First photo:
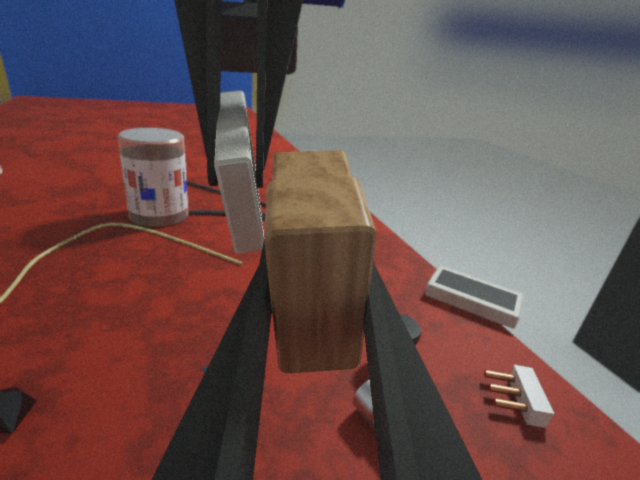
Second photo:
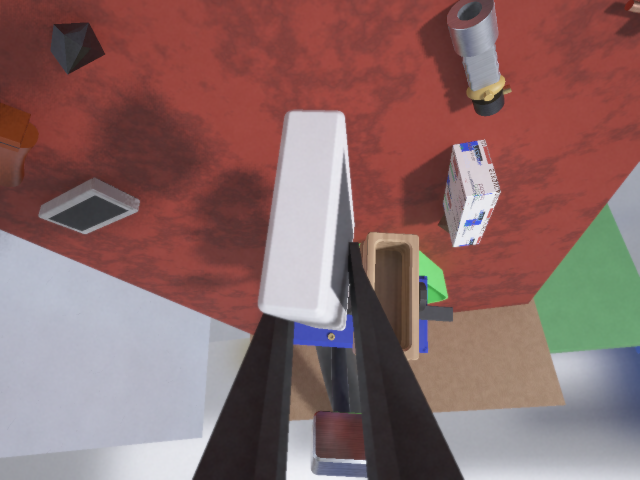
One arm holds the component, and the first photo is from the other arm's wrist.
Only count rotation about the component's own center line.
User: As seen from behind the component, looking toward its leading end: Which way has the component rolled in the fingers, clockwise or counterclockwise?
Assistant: clockwise

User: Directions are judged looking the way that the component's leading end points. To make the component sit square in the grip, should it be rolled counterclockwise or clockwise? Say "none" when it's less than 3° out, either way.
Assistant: counterclockwise

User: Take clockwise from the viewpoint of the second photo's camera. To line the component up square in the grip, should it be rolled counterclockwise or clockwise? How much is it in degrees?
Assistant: counterclockwise, 7°
